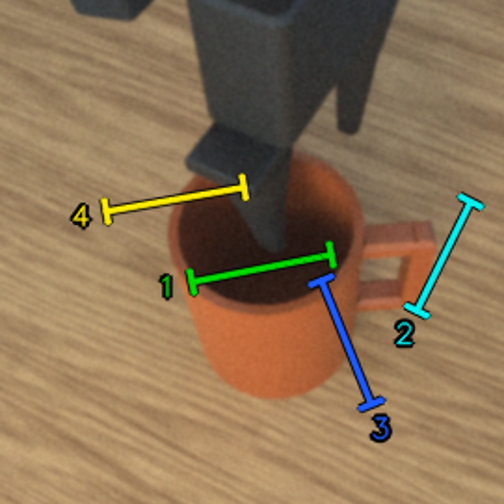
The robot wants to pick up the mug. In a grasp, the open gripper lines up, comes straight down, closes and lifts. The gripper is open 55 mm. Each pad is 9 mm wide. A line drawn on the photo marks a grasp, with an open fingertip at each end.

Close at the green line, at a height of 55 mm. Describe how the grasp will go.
A finger hits the mug on the way in.
